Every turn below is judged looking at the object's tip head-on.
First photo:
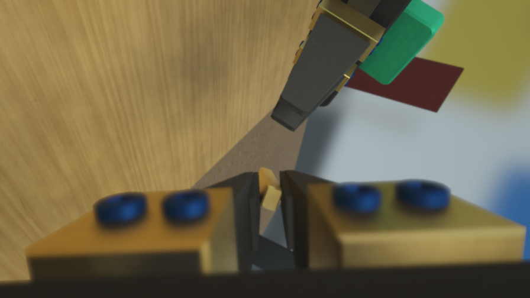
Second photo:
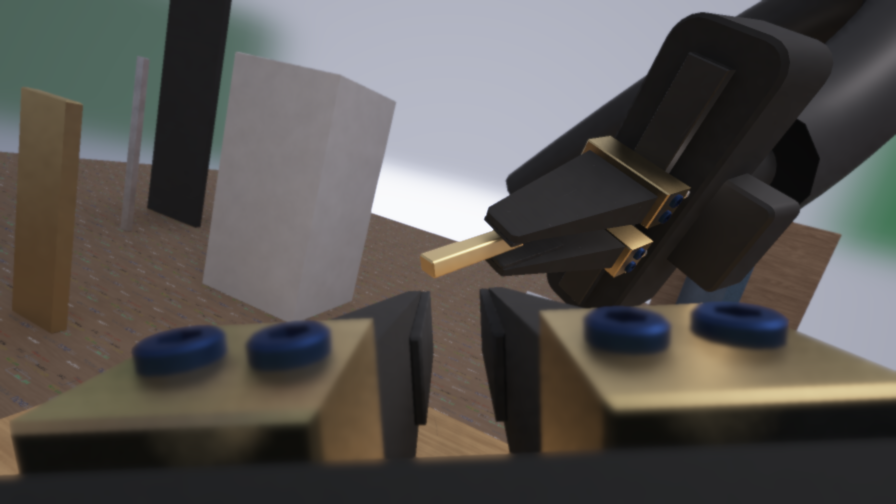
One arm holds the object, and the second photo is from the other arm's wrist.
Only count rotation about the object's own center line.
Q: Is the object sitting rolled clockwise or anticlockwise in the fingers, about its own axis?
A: Anticlockwise
